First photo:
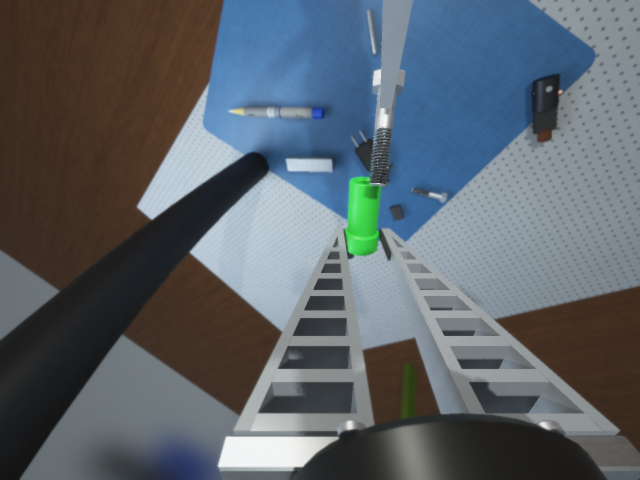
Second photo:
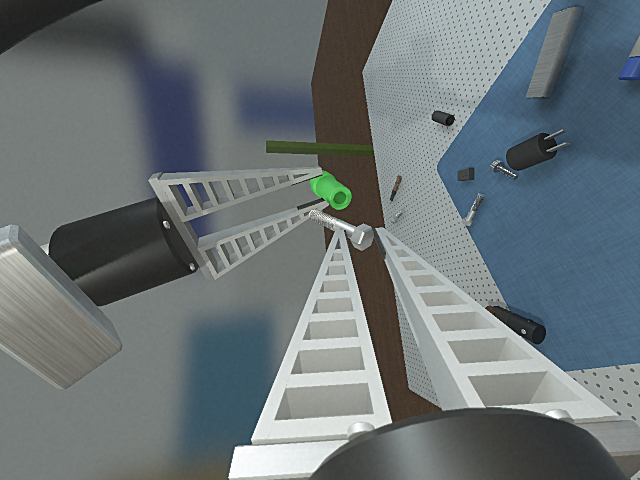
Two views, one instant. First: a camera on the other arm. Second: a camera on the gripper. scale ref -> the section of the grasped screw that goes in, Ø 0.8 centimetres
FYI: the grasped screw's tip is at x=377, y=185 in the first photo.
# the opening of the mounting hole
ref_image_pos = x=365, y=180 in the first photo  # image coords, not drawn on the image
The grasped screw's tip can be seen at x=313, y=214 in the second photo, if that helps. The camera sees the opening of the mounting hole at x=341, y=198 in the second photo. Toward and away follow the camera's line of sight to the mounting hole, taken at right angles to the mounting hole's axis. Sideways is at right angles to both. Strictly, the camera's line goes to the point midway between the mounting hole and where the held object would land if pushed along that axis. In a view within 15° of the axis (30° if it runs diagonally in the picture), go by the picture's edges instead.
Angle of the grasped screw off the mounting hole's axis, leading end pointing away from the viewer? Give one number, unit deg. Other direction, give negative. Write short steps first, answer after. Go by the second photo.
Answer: Leading end at x=313, y=214
30 mm back along its center line: x=345, y=229
If it were straight, that would be at x=330, y=234
The difference has a component of 10.2 px away from the viewer
At about 1.38 px/mm, that's 10.2 / 1.38 = 7.4 mm
Its back end leans asin(7.4 / 30) = 14° that way, so its leading end points toward the viewer
So: -14
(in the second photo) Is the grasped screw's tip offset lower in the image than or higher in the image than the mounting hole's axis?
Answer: lower
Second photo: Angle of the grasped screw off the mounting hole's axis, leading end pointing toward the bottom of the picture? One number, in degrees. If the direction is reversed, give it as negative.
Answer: 16
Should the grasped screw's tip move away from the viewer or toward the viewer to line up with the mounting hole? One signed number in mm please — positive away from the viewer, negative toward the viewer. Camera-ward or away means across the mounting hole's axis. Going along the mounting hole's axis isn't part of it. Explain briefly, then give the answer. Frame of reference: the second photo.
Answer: The second photo: leading end at x=313, y=214, mounting hole at x=341, y=198
The first photo: leading end at x=377, y=185, mounting hole at x=365, y=180
Let g be the gap along the axis, d the offset away from the second photo's camera, and s the offset downward in the second photo
s ≈ 20.9 mm
In the second photo it looks -8.1 mm out along the axis: 0.53 g + 0.84 d - 0.09 s = -8.1
In the first photo it looks -1.7 mm out along the axis: 0.96 g + 0.17 d - 0.21 s = -1.7
Solving: g = 4.6 mm, d = -10.3 mm
So: 10.3
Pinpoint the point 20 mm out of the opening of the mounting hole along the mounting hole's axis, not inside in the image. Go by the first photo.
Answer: x=369, y=141
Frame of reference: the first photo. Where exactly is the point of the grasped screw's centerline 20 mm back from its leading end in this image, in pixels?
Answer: x=382, y=138
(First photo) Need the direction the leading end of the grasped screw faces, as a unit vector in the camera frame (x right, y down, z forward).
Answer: [-0.08, 0.99, 0.10]
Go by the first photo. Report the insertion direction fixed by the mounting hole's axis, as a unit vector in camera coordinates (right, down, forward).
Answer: [-0.01, 0.89, 0.45]
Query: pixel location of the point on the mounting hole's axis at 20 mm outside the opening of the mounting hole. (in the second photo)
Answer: x=354, y=209
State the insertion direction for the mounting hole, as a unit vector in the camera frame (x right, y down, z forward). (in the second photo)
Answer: [-0.36, -0.44, 0.82]
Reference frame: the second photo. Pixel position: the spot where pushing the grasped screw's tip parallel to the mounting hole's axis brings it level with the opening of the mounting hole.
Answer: x=310, y=211
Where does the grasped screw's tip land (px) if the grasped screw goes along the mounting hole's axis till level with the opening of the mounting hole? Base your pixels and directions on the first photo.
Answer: x=376, y=195
